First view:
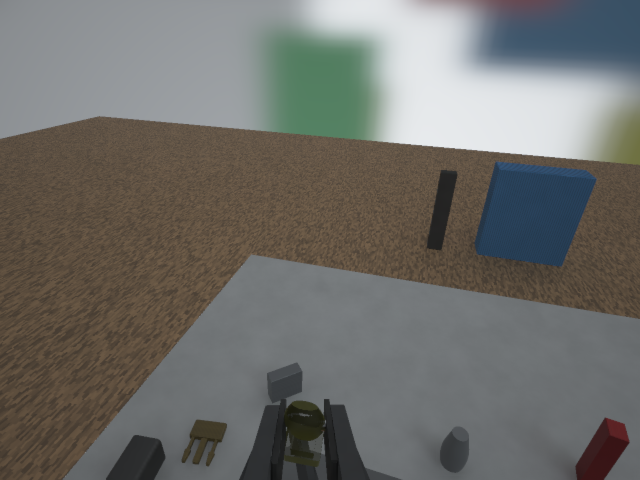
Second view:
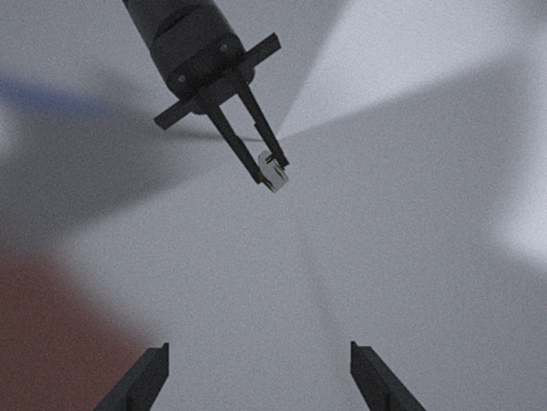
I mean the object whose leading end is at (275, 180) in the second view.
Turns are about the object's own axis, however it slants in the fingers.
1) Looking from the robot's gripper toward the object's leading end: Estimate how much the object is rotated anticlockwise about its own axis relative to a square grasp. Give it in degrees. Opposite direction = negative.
-10

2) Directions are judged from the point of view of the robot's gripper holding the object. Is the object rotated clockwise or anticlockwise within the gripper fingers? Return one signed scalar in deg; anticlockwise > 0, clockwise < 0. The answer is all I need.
-10

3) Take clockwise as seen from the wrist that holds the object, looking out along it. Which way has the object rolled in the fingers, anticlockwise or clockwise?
clockwise

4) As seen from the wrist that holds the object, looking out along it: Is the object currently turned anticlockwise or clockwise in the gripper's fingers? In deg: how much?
clockwise, 10°

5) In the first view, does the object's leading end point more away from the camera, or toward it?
away
